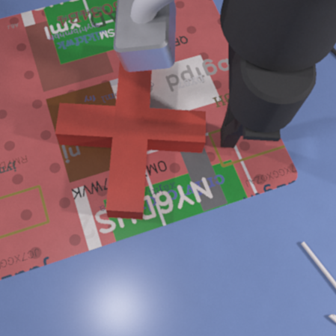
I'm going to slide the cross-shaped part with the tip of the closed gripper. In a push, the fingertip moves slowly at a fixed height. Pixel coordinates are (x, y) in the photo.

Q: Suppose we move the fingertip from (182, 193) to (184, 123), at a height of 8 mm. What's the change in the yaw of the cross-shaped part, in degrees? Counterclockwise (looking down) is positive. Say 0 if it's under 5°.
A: 23
